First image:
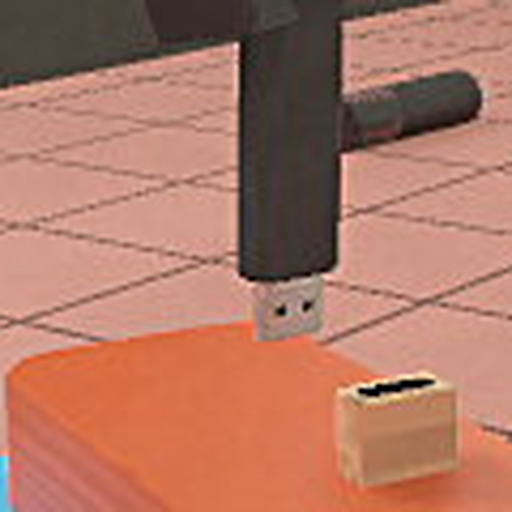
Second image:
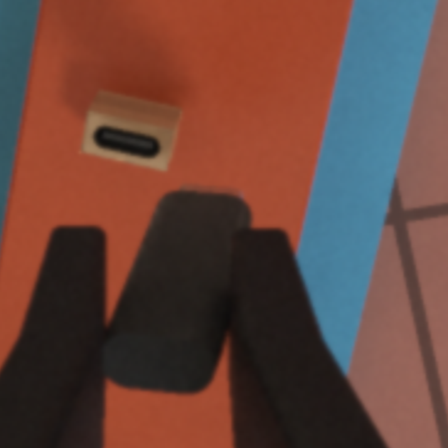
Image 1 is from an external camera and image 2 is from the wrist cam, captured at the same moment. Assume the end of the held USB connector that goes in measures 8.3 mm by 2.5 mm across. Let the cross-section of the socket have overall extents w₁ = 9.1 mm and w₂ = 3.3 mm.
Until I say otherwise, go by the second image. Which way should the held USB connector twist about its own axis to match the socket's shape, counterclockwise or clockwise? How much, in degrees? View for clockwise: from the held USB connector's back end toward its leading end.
Clockwise, 9°
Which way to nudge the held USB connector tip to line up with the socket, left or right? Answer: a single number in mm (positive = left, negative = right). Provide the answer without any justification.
12.3
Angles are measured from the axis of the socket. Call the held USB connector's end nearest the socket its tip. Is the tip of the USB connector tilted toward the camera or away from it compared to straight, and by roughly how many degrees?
Away from the camera, 2°
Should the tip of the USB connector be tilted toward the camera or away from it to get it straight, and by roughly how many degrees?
Toward the camera, 2°
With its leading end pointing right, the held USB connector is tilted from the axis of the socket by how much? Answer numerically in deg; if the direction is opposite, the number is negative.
1
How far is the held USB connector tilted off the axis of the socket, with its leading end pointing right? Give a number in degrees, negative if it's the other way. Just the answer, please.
1
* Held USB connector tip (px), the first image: [286, 336]
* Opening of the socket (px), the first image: [396, 386]
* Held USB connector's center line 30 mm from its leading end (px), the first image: [291, 52]
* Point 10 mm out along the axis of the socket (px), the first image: [395, 295]
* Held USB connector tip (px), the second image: [210, 194]
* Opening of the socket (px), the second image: [126, 142]
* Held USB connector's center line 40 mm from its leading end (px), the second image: [168, 329]
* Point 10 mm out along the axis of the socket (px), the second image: [114, 169]
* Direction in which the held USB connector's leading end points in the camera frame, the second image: [0.18, -0.20, 0.96]
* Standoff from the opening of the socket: 7.0 mm
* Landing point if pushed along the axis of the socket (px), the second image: [215, 174]
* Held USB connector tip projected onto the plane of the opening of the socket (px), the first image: [288, 401]
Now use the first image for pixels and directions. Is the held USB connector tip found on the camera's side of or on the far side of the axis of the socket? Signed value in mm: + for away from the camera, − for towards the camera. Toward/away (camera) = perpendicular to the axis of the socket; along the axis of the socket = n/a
-4.6
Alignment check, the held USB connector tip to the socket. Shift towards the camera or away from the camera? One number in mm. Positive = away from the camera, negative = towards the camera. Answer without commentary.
4.6
